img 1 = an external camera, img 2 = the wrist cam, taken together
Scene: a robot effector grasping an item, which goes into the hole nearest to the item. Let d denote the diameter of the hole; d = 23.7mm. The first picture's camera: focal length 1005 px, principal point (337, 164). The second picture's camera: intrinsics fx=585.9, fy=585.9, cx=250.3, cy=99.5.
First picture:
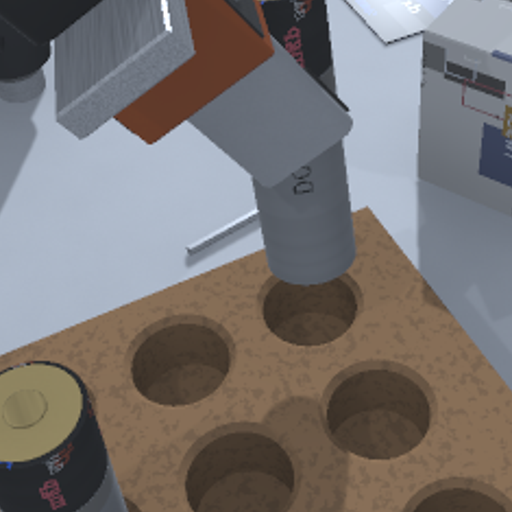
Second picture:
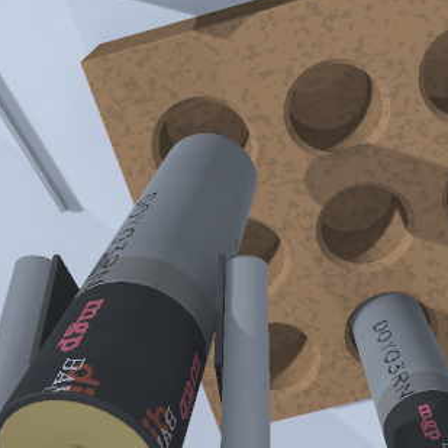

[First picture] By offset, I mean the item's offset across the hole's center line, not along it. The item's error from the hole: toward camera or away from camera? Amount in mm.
Toward camera, 1.9 mm.

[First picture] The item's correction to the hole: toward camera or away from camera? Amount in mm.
Away from camera, 1.9 mm.

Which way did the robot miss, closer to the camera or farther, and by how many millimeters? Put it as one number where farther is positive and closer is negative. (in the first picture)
-1.9 mm

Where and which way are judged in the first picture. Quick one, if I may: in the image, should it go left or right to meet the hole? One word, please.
left

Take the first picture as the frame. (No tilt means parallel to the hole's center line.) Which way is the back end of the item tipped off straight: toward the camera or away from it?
The back end is tipped away from the camera.

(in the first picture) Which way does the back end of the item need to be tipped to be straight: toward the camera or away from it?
The back end needs to be tipped toward the camera.

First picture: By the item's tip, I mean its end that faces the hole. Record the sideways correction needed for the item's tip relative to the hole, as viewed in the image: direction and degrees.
Left, 4°

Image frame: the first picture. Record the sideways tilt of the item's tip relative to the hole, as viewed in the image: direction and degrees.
Right, 4°

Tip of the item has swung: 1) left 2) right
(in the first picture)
2
